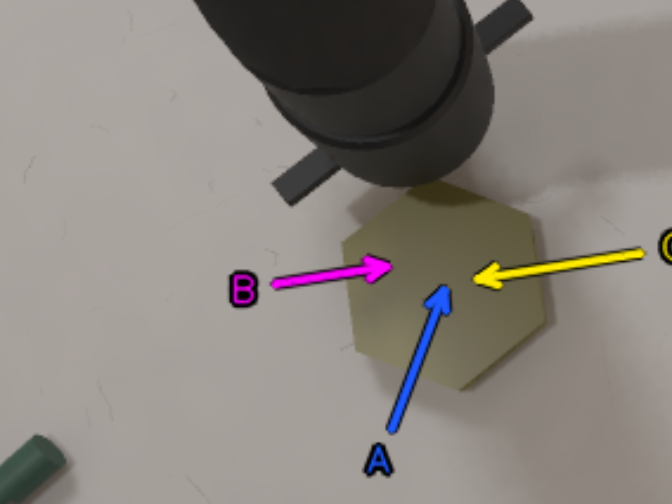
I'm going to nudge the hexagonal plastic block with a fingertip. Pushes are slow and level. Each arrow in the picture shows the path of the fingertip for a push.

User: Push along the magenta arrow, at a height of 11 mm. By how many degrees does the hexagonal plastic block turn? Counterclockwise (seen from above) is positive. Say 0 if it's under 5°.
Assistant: -12
